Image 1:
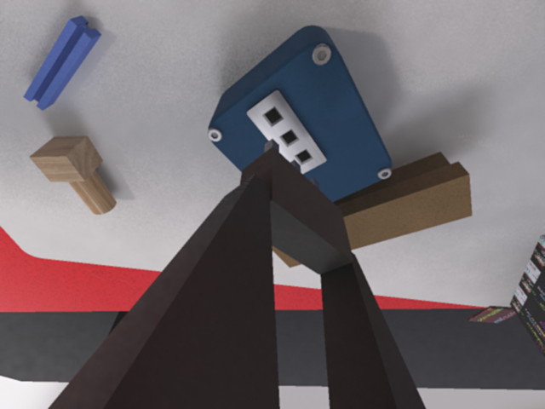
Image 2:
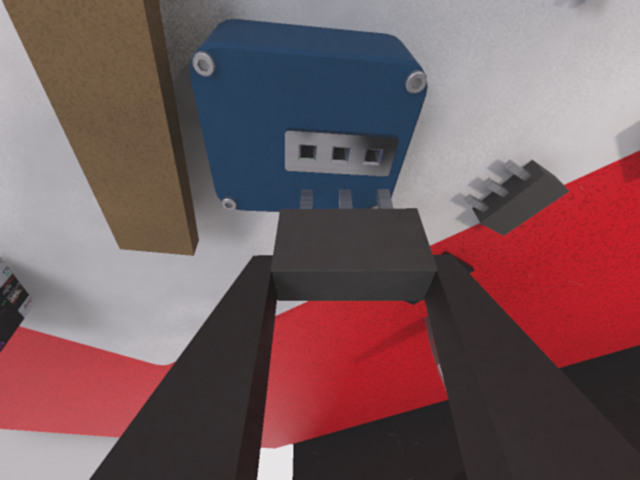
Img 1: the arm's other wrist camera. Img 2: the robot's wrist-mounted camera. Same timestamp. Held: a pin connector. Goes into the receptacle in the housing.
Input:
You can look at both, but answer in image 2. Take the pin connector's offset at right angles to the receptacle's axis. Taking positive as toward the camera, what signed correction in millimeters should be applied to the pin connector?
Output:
+1 mm

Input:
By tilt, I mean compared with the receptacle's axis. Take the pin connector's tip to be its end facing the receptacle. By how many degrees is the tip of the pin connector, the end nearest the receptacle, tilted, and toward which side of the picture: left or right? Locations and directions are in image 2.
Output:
2.1° to the right

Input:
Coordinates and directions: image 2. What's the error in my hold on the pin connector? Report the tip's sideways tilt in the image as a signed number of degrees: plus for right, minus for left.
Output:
2.1°

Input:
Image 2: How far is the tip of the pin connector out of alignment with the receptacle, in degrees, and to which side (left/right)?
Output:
2.1 degrees, right

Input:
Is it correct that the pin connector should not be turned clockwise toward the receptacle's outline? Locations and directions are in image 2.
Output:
No
